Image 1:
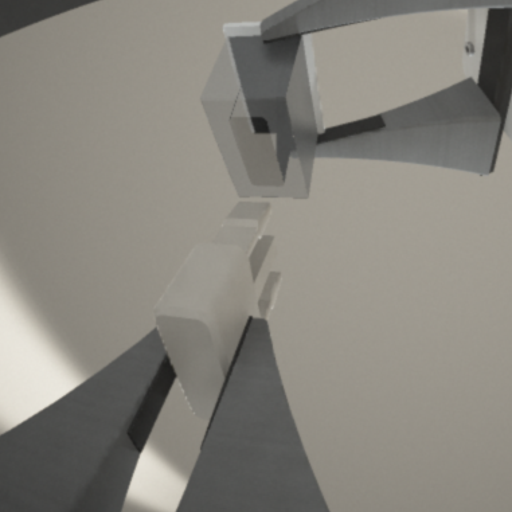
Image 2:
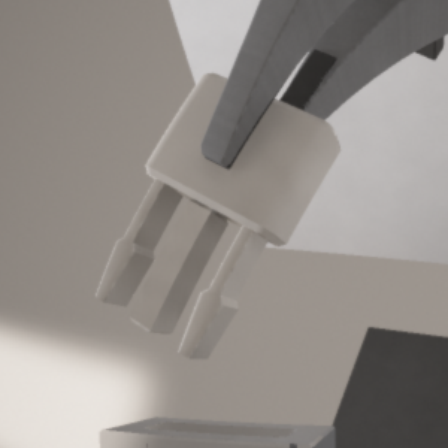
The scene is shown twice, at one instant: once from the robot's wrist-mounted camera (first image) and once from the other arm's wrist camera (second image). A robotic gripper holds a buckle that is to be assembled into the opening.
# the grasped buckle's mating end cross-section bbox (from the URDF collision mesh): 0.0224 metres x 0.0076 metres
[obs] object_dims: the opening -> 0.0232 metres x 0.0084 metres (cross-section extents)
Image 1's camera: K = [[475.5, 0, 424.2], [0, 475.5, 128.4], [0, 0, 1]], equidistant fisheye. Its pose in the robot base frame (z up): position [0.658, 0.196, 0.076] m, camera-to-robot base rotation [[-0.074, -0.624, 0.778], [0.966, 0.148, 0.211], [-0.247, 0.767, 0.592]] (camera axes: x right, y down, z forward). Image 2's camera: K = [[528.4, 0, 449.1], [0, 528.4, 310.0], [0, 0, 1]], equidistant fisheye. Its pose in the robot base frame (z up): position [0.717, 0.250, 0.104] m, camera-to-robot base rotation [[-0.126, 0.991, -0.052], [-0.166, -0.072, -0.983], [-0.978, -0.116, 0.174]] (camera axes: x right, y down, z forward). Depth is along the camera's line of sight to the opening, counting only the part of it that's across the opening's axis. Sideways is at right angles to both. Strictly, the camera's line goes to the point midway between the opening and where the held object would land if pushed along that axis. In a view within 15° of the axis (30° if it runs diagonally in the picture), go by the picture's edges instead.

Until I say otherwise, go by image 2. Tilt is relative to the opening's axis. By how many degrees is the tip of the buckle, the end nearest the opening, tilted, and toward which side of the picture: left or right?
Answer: 25° to the left
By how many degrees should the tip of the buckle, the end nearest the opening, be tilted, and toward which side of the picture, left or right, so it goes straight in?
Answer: 25° to the right
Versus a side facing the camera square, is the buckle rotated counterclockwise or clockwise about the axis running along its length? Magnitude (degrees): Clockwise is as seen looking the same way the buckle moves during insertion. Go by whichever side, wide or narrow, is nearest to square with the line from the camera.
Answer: Clockwise, 28°
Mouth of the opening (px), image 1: [257, 154]
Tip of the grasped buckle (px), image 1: [260, 242]
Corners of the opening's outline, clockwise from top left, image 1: [227, 116], [265, 116], [285, 186], [251, 185]
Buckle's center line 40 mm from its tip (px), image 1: [200, 374]
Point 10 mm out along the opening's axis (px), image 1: [249, 190]
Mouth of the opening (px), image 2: [219, 429]
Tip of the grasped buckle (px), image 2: [150, 327]
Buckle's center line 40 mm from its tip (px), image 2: [272, 108]
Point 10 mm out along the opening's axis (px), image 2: [218, 363]
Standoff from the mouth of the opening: 15.3 mm
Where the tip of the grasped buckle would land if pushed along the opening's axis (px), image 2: [150, 424]
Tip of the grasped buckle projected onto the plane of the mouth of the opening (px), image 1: [270, 187]
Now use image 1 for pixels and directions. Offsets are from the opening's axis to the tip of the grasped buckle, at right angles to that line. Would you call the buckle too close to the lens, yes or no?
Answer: No
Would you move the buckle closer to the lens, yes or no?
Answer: Yes
